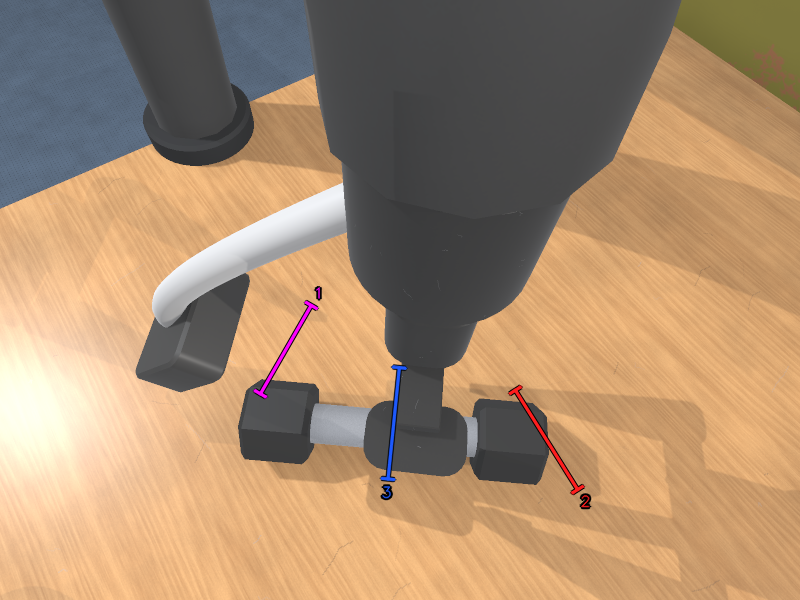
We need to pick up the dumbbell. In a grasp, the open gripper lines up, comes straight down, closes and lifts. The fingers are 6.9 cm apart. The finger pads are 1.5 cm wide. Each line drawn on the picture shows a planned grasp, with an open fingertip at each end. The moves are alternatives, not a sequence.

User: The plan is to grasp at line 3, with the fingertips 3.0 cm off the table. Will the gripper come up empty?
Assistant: Yes.

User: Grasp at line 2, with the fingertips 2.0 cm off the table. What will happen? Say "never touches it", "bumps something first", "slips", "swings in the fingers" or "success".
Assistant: slips
